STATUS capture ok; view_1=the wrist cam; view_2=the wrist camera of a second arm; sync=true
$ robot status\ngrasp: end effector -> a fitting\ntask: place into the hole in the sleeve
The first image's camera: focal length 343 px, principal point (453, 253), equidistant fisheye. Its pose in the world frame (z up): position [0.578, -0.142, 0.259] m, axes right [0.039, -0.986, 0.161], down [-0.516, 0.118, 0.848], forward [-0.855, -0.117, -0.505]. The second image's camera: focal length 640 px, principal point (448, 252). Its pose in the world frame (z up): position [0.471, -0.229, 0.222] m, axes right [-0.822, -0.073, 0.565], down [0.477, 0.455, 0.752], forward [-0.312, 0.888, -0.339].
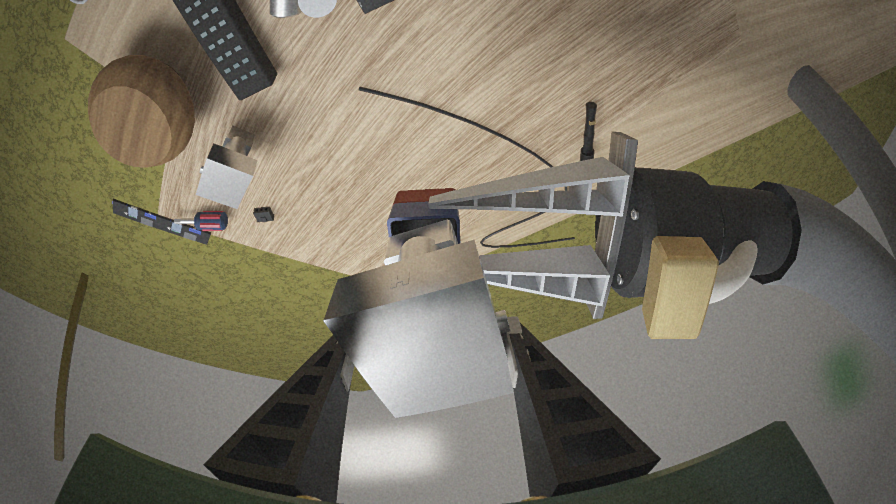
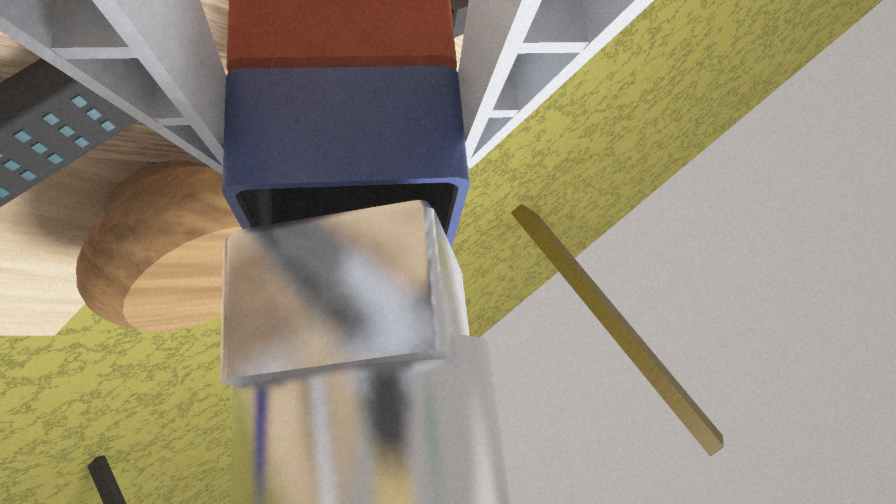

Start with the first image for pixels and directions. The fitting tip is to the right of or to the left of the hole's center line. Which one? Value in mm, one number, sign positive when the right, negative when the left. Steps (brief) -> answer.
Leading end at (428, 253), hole at (425, 248)
Gap along the axis ≈ 4.2 mm
Pushed straight in, it lands at (428, 248)
Its miss has a component of 3.6 px to the right
Scale that way ≈ 2.3 px/mm
Offset = 3.6 / 2.3 = 1.6 mm
Answer: 1.6
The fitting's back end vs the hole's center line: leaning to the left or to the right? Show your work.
Leading end at (428, 253)
50 mm back along its center line: (429, 337)
If it were straight, that would be at (423, 335)
The difference has a component of 6.3 px to the right
At about 3.28 px/mm, that's 6.3 / 3.28 = 1.9 mm
Its back end leans asin(1.9 / 50) = 2° that way, so its leading end points to the left
Answer: right
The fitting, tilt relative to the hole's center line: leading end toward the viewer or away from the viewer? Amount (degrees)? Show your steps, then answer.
If it were straight, the fitting would be seen about 30° from end-on
It's seen about 31° from end-on
Its back end leans 31 - 30 = 1° away from the viewer, so its leading end points toward the viewer
Answer: toward, 1°
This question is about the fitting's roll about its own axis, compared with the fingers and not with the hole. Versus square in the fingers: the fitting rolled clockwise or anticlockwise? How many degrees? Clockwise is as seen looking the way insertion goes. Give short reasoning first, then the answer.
Across its leading end, its midline runs from (400, 261) to (457, 245)
Square in the fingers, that would run from (398, 254) to (458, 252)
So it's rolled about 16° anticlockwise
Answer: anticlockwise, 16°
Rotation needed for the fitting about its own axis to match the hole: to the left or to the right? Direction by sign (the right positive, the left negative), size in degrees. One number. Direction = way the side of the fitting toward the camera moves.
14
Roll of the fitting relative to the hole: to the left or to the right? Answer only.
left
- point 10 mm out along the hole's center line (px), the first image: (424, 260)
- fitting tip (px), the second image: (355, 251)
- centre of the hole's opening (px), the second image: (353, 227)
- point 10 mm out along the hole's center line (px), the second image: (356, 294)
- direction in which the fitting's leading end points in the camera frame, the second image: [-0.10, -0.93, 0.36]
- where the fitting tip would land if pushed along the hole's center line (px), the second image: (354, 223)
